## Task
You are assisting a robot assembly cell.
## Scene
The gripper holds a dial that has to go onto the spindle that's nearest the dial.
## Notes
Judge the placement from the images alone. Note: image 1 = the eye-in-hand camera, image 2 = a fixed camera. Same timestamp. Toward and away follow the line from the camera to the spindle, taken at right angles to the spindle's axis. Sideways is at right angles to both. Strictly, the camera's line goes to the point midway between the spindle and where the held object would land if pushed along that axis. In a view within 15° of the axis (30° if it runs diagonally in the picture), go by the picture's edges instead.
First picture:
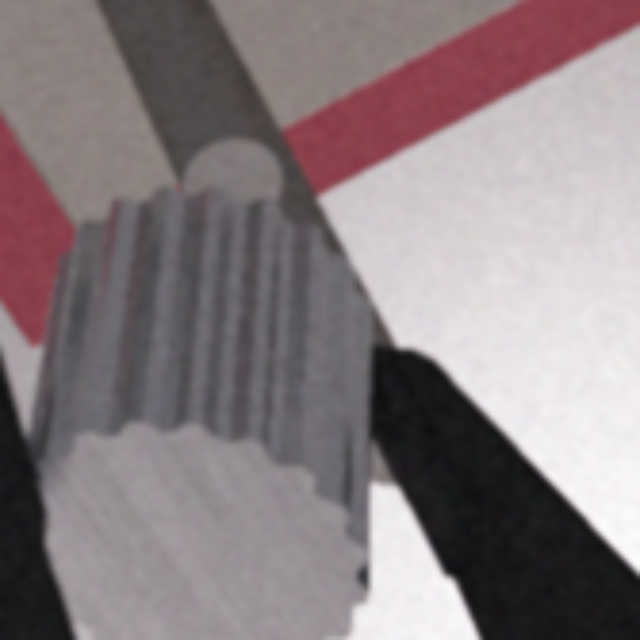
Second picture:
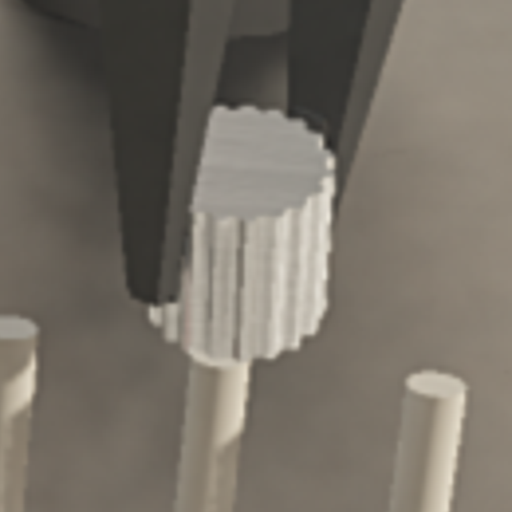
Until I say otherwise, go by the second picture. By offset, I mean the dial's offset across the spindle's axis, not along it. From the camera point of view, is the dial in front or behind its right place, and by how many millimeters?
In front, 4.7 mm

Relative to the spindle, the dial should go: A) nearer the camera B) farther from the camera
B

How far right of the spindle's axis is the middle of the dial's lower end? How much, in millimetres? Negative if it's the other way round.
+0.9

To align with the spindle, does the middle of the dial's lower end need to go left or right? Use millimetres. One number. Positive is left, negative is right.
+0.9

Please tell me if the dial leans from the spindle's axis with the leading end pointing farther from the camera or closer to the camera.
Farther

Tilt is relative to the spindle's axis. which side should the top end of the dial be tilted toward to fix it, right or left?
right

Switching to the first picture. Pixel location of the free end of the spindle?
(232,183)

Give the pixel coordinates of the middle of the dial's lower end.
(210,309)

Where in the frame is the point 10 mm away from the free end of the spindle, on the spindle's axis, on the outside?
(277,275)

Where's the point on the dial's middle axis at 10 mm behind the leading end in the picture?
(199,432)

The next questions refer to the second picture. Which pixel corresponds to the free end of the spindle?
(220,355)

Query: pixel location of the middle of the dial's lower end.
(235,303)

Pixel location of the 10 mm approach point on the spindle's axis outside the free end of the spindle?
(230,269)

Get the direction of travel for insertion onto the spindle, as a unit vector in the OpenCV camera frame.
[-0.06, 0.88, 0.47]

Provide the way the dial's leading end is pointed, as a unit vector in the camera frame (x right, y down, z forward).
[0.04, 0.68, 0.73]

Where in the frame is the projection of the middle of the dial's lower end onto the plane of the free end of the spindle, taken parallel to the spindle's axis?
(227,374)

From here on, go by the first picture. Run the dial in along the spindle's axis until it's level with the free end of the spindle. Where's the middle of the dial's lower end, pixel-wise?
(177,232)

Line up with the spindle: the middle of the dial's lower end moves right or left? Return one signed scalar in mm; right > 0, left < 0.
+4.4

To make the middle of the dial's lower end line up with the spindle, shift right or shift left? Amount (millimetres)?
4.4 mm right
